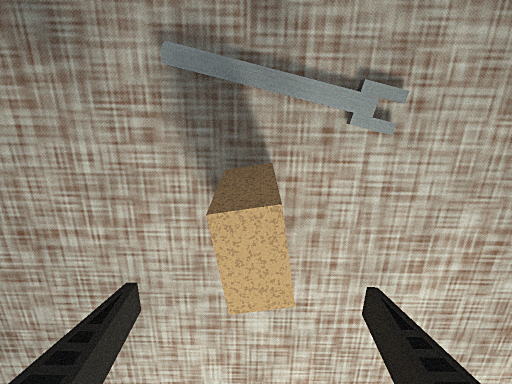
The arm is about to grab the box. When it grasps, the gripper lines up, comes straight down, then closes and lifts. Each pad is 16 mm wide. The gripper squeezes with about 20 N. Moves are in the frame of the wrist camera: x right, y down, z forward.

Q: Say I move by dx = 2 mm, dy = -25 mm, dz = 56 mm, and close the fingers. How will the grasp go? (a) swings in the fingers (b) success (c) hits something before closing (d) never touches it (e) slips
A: b

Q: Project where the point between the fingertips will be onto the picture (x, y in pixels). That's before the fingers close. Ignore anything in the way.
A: (256, 230)

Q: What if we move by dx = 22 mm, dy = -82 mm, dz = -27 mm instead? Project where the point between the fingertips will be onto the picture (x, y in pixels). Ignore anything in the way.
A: (311, 107)

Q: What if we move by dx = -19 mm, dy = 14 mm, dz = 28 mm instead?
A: (219, 305)

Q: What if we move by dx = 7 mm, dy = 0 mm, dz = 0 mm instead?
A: (267, 298)

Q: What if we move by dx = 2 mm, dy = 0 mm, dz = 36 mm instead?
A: (256, 276)

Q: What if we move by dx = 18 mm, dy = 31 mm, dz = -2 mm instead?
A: (289, 366)

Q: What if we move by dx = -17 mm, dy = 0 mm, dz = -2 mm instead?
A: (215, 300)
